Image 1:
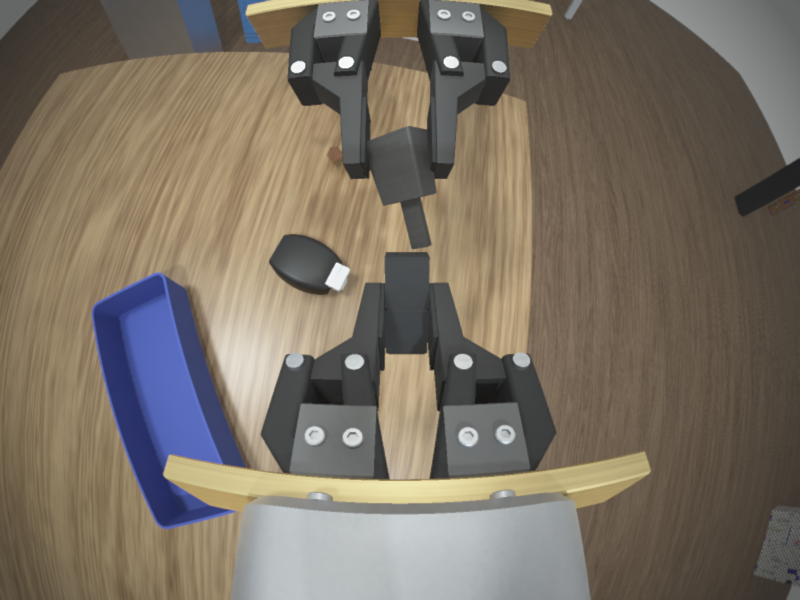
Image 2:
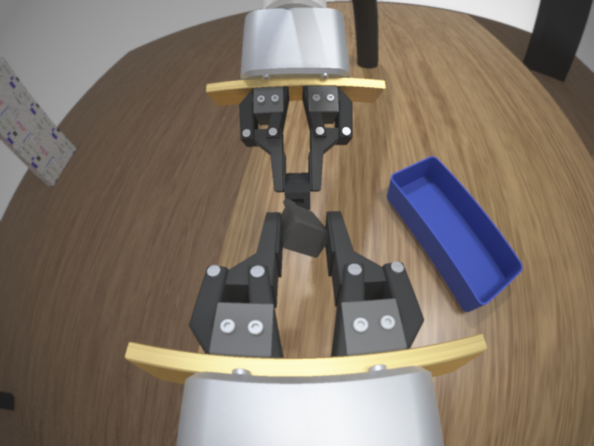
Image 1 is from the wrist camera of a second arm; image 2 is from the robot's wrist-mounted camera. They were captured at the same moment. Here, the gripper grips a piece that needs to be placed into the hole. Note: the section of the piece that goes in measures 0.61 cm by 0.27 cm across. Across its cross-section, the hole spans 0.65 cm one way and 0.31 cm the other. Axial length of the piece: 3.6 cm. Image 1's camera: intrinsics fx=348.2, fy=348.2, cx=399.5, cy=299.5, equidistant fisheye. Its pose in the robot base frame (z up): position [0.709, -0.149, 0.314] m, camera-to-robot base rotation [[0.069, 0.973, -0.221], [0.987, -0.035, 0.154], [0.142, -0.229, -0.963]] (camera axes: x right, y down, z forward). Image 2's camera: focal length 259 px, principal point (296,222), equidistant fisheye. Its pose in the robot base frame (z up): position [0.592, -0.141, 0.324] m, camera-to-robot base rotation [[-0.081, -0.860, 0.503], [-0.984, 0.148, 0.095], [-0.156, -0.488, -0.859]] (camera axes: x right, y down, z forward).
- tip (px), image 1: (421,247)
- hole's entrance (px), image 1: (406,254)
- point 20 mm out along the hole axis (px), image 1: (407,190)
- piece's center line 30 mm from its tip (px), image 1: (398,154)
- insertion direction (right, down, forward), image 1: [0.00, 0.96, 0.28]
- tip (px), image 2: (288,202)
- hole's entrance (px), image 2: (297,201)
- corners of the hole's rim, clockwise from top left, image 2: (291,199), (303,198), (303,204), (291,204)
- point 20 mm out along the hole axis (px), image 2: (297,220)
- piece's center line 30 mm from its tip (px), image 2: (304,233)
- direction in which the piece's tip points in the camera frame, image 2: [-0.24, -0.51, 0.82]
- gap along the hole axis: 2.3 mm
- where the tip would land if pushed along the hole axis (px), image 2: (288,200)
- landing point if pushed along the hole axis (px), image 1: (421,254)

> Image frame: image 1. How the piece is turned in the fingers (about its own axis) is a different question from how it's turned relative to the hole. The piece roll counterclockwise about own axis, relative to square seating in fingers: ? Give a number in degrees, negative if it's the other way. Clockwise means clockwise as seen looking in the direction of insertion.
-31

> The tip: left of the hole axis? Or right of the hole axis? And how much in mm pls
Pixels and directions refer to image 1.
right, 4.6 mm

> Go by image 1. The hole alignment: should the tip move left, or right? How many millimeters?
left, 4.6 mm

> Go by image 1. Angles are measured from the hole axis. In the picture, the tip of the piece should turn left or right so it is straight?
left

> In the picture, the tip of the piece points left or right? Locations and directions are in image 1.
right

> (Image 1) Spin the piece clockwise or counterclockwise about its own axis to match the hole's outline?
counterclockwise

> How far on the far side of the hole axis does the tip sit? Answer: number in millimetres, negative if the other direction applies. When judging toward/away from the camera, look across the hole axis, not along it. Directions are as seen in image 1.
-0.8

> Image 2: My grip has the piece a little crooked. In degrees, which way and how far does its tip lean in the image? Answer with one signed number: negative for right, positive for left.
14°

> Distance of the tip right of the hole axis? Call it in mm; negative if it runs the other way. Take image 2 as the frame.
-4.6

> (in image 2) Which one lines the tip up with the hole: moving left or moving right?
right
